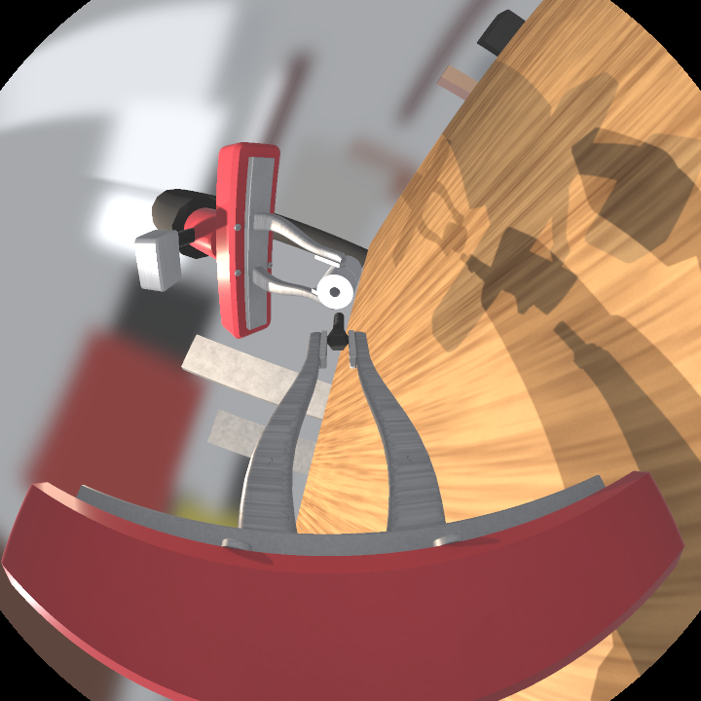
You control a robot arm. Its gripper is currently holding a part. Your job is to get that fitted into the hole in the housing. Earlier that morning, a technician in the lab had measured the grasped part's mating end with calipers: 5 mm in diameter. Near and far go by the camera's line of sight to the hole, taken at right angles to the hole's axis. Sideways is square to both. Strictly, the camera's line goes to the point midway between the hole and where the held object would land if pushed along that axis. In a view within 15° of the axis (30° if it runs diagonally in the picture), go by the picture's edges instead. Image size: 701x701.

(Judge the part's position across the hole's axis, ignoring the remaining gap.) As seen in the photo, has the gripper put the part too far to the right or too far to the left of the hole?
It has put it too far to the right.

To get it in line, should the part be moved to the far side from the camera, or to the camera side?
To the camera side, 6.6 mm.

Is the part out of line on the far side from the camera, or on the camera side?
On the far side from the camera, 6.6 mm.

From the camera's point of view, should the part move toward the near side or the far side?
Toward the near side.

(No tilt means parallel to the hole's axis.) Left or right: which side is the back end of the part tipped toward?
Right
